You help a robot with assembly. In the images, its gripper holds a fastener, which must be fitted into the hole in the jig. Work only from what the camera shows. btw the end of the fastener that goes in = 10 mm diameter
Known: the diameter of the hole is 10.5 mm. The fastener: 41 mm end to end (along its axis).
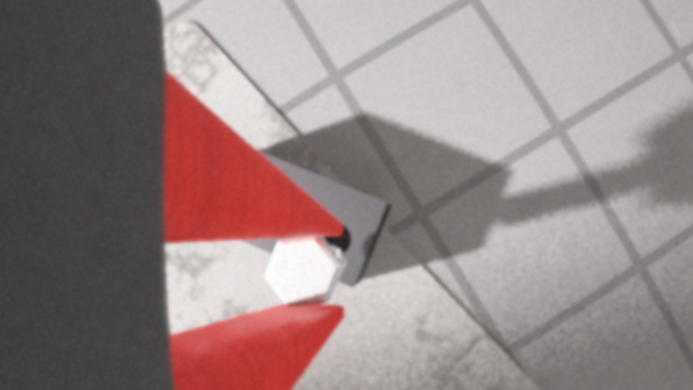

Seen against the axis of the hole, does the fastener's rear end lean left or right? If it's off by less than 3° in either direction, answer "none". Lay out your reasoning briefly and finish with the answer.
Tip at (329, 261)
30 mm back along its center line: (310, 268)
If it were straight, that would be at (310, 268)
The difference has a component of 0.0 px left
At about 4.0 px/mm, that's 0.0 / 4.0 = 0.0 mm
Its rear end leans asin(0.0 / 30) = 0° that way
Answer: none
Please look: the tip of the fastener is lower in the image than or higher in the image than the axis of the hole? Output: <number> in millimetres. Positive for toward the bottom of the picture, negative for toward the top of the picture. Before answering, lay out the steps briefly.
Tip at (329, 261), hole at (334, 239)
Gap along the axis ≈ 9.0 mm
Pushed straight in, it lands at (333, 260)
Its miss has a component of 20.9 px toward the bottom of the picture
Scale that way ≈ 3.25 px/mm
Offset = 20.9 / 3.25 = 6.4 mm
Answer: 6.4
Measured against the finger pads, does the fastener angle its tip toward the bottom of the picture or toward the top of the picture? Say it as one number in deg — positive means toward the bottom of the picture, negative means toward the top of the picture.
0
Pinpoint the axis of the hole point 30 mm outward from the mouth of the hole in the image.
(317, 241)
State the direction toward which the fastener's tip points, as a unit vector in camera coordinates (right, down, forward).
[0.00, 0.01, 1.00]
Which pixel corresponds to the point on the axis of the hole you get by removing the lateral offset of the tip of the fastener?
(330, 239)
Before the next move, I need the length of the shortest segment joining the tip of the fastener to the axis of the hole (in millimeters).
6.5 mm
